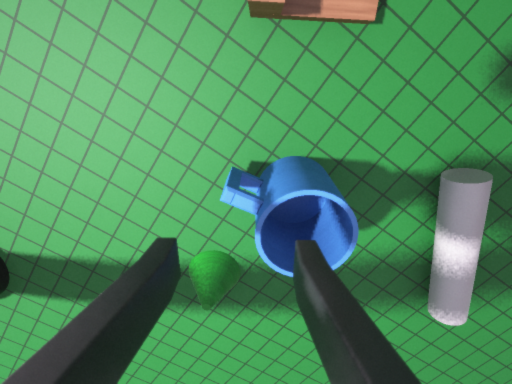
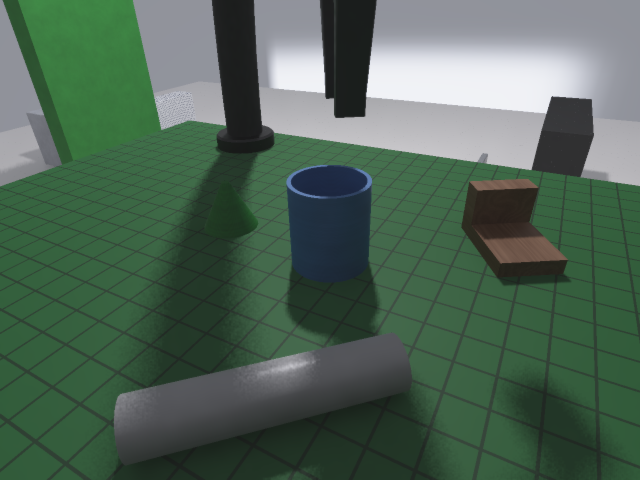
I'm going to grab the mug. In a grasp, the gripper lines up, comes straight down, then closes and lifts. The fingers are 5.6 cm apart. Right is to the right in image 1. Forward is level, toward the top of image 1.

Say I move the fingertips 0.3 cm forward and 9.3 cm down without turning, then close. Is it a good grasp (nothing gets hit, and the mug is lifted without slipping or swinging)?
No
